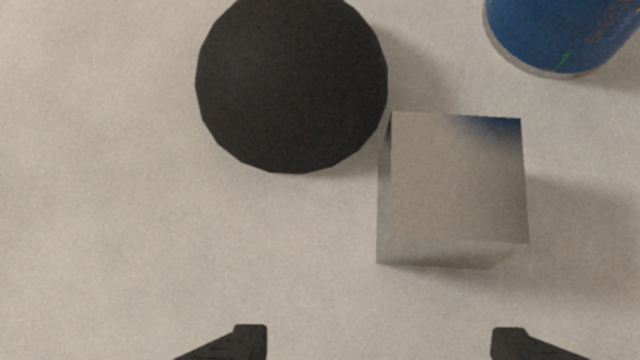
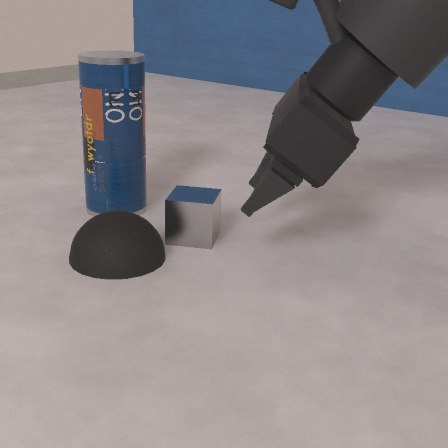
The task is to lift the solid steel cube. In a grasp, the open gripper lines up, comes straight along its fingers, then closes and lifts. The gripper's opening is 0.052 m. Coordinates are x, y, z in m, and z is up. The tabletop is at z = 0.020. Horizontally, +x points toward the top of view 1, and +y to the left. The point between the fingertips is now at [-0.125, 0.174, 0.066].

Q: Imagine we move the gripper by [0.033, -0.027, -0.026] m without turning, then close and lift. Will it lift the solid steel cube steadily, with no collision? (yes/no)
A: yes
